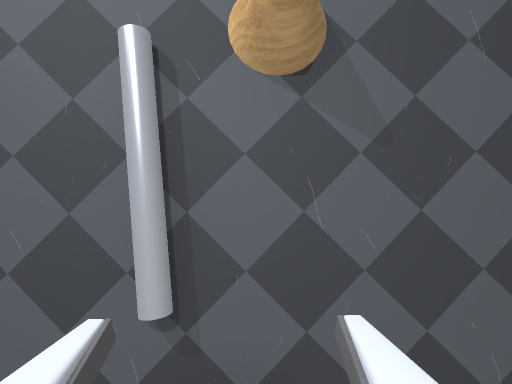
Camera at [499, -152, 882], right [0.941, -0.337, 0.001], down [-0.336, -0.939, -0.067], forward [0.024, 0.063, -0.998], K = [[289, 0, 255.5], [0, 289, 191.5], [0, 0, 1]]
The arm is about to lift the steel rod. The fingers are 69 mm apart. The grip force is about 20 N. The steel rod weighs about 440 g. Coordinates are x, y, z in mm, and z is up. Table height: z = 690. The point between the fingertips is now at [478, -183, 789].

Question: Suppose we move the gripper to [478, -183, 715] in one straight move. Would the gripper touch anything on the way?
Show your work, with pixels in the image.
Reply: Path of the gripper's tip: [225, 326] to [238, 274]
Height above the table: 99 mm to 25 mm
Nothing is in the way.
Answer: No

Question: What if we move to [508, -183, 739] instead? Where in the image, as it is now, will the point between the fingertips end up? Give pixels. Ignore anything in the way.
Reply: [293, 264]
